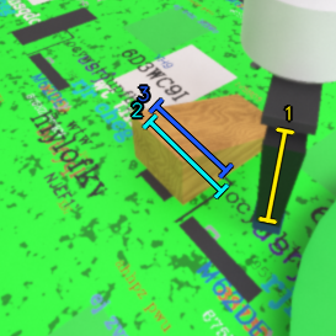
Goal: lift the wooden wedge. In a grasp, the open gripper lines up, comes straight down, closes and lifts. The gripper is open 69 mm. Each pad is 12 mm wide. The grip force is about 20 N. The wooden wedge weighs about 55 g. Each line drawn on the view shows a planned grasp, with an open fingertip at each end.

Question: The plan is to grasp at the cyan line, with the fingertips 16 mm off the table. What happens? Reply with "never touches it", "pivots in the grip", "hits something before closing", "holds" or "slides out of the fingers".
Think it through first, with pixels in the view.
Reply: Open fingertips: (149, 121) and (221, 191)
Way in: clear.
The fingers overlap it by 19 mm from their tips.
Width at the pads: 48 mm
Once gripped, the pads press on it head-on.
Weight: about 55 g
Center of mass: (199, 140), 17 mm horizontally from the middle of where it's gripped
The pads can hold that.
Answer: holds
